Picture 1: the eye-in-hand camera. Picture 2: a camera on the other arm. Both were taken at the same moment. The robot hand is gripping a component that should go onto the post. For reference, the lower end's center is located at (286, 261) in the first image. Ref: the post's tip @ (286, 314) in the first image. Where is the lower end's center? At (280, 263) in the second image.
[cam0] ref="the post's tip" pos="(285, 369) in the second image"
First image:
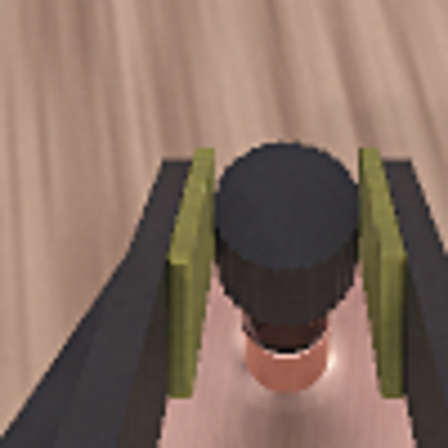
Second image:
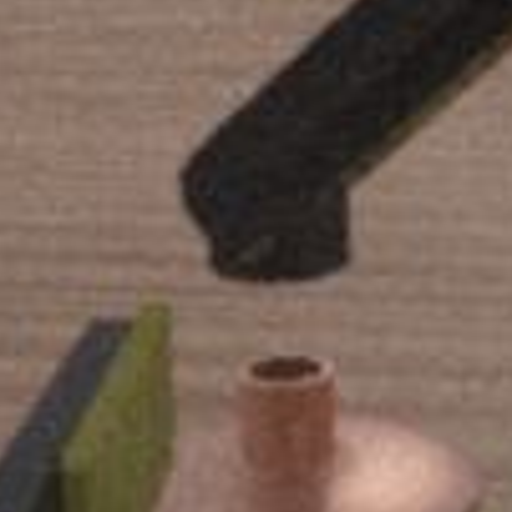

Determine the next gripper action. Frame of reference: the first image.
It's lined up and straight, so push it straight on.
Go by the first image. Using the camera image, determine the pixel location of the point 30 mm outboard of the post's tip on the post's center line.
(286, 183)
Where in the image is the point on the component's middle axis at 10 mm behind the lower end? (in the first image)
(286, 217)
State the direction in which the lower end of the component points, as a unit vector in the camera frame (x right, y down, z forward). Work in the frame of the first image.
[0.00, 0.64, 0.77]
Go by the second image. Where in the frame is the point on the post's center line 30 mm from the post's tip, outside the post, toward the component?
(273, 121)
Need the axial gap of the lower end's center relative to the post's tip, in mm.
13.1
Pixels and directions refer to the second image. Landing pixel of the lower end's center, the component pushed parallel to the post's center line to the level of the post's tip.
(285, 369)
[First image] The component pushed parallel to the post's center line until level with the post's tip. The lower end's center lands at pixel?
(286, 314)
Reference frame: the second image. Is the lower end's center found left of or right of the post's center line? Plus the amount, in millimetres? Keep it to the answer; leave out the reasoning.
0.0 mm
